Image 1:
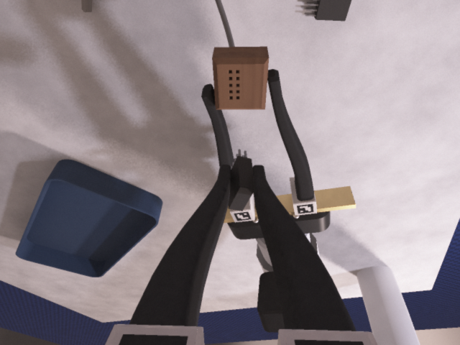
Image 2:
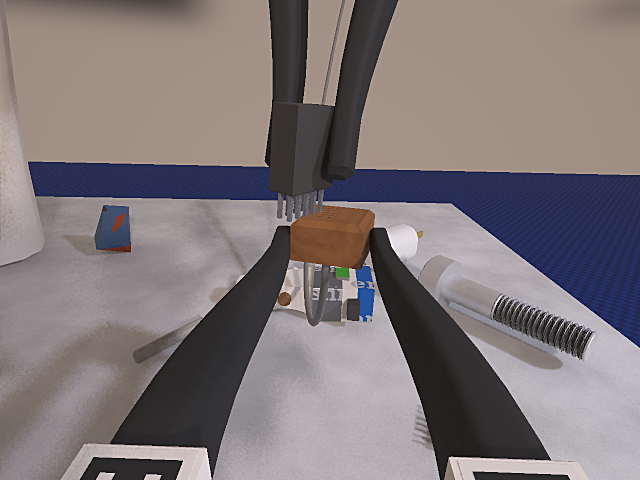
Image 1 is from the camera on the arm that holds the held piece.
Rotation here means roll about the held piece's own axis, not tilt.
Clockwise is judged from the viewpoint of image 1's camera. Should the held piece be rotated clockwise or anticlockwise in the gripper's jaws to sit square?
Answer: Anticlockwise
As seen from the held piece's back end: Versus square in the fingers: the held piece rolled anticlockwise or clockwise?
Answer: Clockwise
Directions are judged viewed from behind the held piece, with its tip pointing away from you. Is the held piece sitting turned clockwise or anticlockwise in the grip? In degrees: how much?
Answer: Clockwise, 19.5°
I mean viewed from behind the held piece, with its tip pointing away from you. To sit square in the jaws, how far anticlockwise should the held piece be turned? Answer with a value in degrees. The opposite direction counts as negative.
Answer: +19.5
